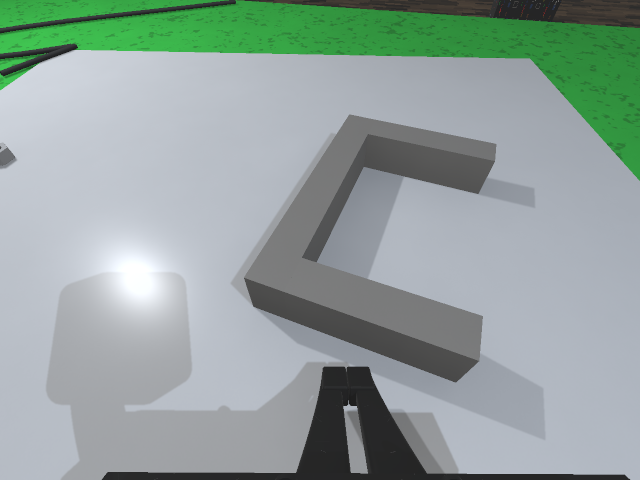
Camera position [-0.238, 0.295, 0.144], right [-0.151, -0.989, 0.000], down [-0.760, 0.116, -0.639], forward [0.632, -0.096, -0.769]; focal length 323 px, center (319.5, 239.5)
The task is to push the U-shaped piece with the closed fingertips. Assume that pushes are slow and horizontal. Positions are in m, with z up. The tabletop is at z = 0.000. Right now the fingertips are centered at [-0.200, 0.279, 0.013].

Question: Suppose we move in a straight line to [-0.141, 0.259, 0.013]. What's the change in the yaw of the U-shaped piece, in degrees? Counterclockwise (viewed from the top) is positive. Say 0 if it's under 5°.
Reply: 0

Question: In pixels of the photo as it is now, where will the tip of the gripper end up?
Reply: [361, 251]

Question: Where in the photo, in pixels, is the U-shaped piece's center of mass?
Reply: [365, 209]

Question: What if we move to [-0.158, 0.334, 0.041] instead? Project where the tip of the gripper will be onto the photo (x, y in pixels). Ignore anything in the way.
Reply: [190, 263]
